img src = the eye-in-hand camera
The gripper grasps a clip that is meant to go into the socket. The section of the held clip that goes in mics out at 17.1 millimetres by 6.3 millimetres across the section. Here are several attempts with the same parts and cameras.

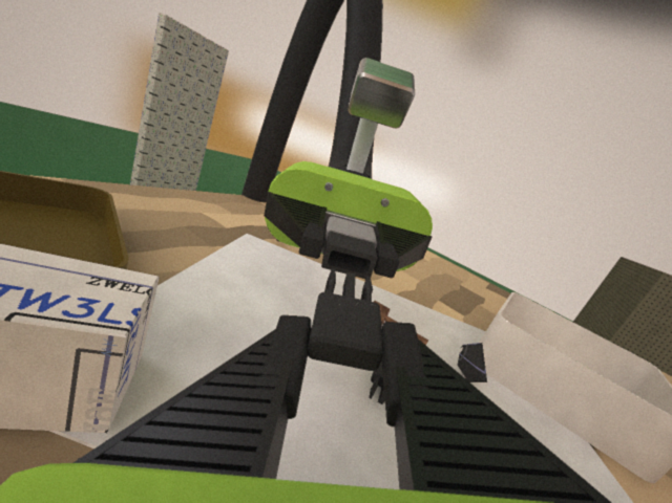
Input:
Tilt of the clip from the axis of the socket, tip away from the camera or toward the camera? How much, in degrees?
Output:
Toward, 6 degrees

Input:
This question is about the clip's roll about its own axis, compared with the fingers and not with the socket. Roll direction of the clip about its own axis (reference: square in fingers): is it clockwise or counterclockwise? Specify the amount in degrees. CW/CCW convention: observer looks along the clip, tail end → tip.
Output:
Clockwise, 10 degrees

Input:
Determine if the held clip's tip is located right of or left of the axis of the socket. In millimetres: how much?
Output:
0 mm

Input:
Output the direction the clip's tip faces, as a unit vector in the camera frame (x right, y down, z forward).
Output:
[0.06, -0.49, 0.87]

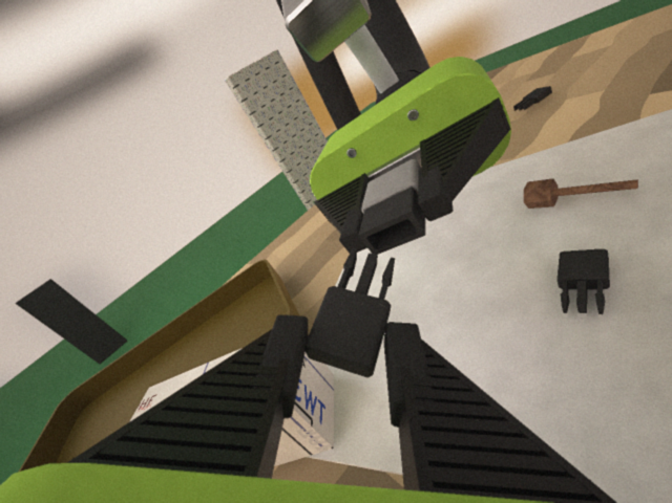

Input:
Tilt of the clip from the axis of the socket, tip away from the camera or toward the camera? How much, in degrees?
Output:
Toward, 13 degrees

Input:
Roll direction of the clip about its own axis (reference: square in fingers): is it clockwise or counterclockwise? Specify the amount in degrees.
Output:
Counterclockwise, 3 degrees

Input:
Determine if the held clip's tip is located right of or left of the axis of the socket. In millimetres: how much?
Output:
Left, 5 mm

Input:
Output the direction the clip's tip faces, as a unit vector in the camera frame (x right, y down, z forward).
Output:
[0.32, -0.78, 0.54]

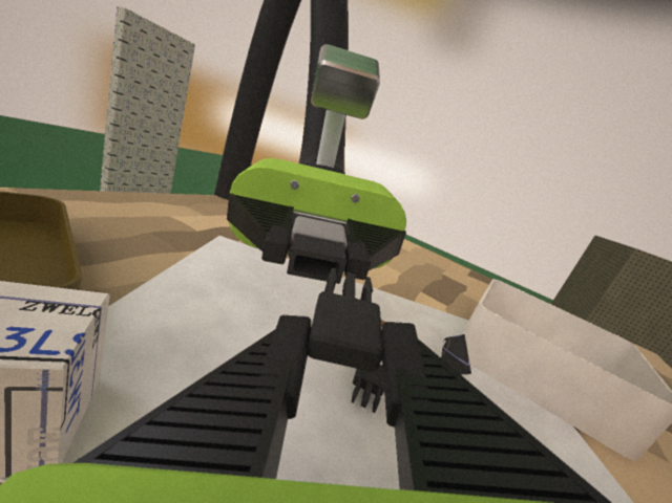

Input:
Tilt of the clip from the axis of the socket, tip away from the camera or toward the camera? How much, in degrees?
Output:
Toward, 5 degrees

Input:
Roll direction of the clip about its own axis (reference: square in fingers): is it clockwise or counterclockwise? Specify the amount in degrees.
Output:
Clockwise, 12 degrees

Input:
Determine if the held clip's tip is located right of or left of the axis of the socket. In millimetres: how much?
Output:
Right, 13 mm

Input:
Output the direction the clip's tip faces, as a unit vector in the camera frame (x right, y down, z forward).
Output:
[0.06, -0.49, 0.87]

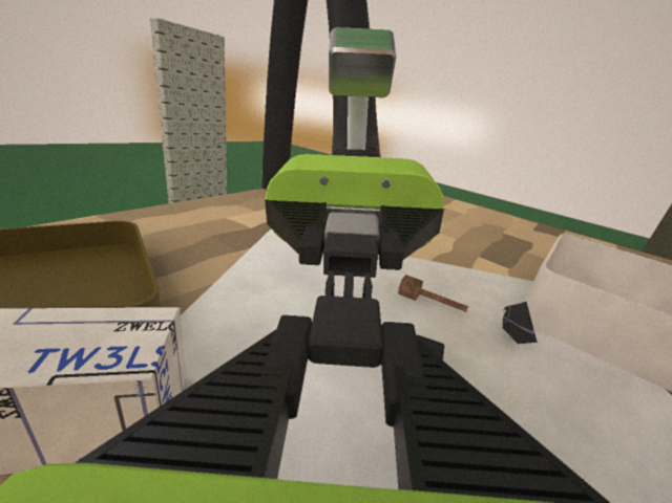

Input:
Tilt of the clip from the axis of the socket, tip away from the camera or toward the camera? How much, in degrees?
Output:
0 degrees

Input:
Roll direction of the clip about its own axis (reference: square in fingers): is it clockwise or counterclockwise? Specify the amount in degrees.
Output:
0 degrees

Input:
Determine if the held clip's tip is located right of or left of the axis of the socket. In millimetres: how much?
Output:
0 mm

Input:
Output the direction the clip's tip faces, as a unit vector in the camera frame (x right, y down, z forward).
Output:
[0.06, -0.49, 0.87]

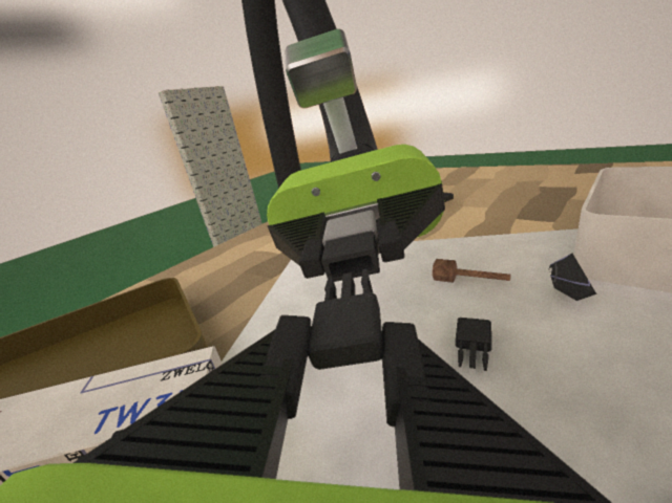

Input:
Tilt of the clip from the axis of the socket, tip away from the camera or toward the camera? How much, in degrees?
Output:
0 degrees

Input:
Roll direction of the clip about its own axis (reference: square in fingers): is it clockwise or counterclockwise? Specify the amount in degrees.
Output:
Counterclockwise, 17 degrees

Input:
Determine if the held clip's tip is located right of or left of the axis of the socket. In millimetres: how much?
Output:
0 mm

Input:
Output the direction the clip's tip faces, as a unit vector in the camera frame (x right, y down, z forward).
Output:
[0.06, -0.49, 0.87]

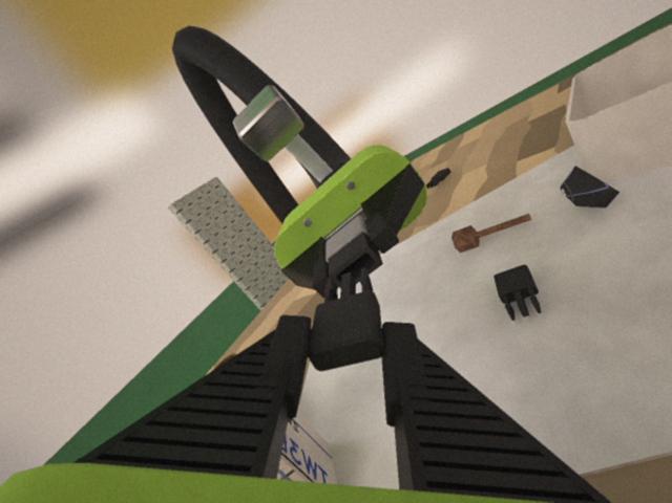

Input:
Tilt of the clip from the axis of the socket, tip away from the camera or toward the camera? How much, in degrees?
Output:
Toward, 4 degrees

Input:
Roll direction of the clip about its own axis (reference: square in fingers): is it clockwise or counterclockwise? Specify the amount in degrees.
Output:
Counterclockwise, 23 degrees

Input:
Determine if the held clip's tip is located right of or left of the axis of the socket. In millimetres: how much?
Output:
Left, 3 mm

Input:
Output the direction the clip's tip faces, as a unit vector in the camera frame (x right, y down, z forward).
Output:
[0.06, -0.49, 0.87]

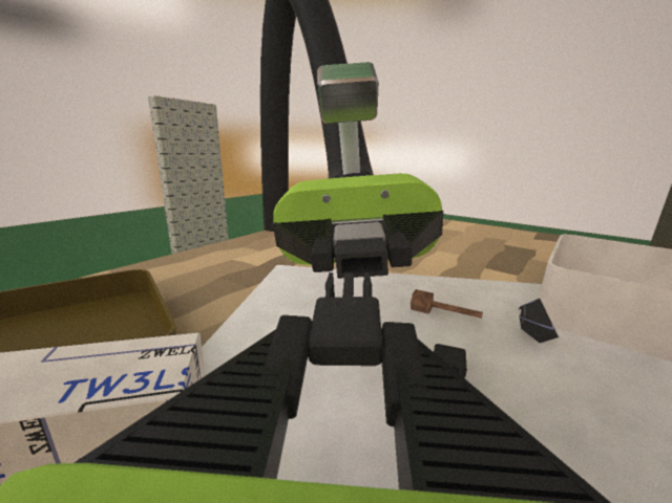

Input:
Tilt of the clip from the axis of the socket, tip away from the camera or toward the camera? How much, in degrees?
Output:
Toward, 7 degrees

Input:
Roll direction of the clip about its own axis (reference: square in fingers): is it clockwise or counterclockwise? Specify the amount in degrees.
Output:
Counterclockwise, 5 degrees

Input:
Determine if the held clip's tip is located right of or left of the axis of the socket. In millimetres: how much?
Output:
Left, 6 mm

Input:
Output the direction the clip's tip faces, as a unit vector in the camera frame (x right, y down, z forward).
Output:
[0.06, -0.49, 0.87]
